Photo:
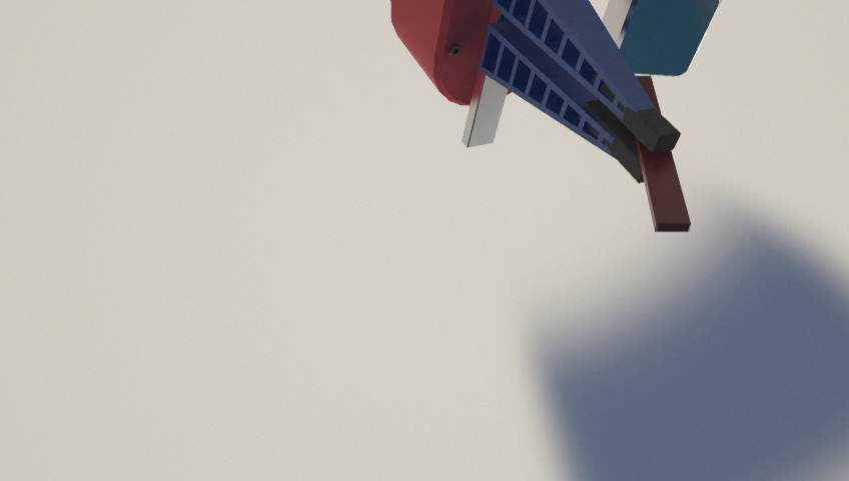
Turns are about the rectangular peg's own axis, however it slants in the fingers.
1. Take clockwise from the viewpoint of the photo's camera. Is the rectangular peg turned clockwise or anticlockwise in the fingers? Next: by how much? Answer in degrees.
13° anticlockwise
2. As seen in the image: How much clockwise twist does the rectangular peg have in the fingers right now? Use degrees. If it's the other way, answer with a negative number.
-13
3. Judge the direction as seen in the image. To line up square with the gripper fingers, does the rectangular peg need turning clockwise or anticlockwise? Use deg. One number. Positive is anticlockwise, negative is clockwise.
-13
